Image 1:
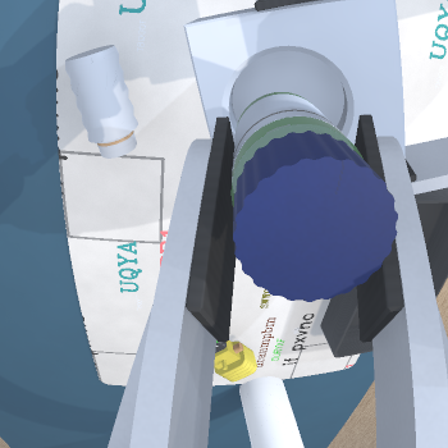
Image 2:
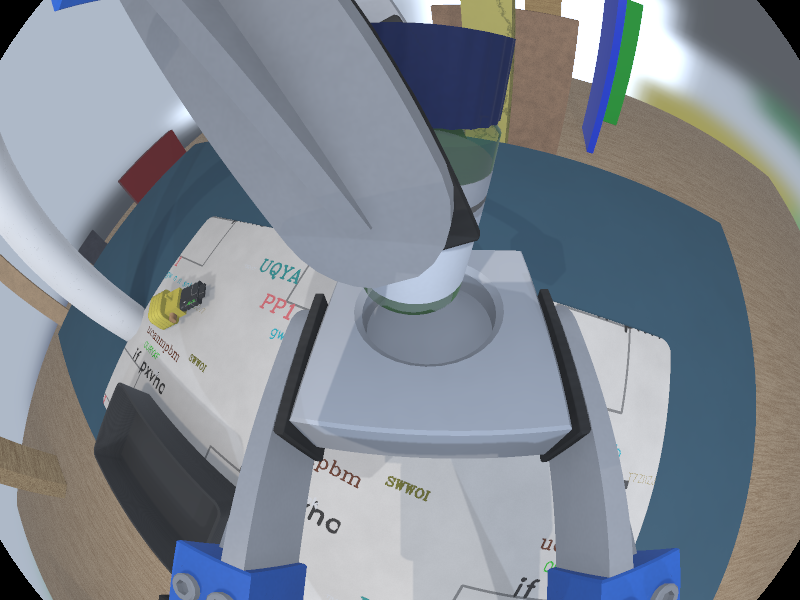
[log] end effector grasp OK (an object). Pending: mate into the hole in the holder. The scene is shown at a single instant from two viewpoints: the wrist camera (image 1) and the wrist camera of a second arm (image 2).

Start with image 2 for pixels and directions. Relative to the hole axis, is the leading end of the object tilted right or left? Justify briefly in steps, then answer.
Leading end at (411, 278)
30 mm back along its center line: (422, 152)
If it were straight, that would be at (398, 143)
The difference has a component of 22.7 px right
At about 6.21 px/mm, that's 22.7 / 6.21 = 3.7 mm
Its back end leans asin(3.7 / 30) = 7° that way, so its leading end points left
Answer: left

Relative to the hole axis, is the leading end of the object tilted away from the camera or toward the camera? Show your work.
If it were straight, the object would be seen about 50° from end-on
It's seen about 41° from end-on
Its back end leans 50 - 41 = 9° toward the camera, so its leading end points away from the camera
Answer: away

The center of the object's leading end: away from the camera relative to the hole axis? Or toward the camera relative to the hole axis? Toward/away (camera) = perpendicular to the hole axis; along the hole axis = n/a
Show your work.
Image 2: leading end at (411, 278), hole at (428, 302)
Image 1: leading end at (279, 134), hole at (287, 111)
Let g be the gap along the axis, d the offset away from image 2's camera, and s the offset to the right in image 2
s ≈ -3.7 mm
In image 2 it looks 5.5 mm out along the axis: 0.71 g + 0.7 d + 0.03 s = 5.5
In image 1 it looks -1.8 mm across the axis (right is positive): -0.96 d - 0.27 s = -1.8
Solving: g = 5.0 mm, d = 2.9 mm
Answer: away
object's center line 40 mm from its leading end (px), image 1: (306, 203)
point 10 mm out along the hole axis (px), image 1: (287, 126)
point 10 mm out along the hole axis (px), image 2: (427, 267)
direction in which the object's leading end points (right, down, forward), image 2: [-0.03, 0.60, 0.80]
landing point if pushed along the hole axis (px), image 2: (412, 295)
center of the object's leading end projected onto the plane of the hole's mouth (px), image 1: (280, 127)

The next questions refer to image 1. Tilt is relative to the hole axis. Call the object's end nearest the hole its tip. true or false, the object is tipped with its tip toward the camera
false

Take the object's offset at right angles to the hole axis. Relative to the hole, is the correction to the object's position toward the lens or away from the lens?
Toward the lens
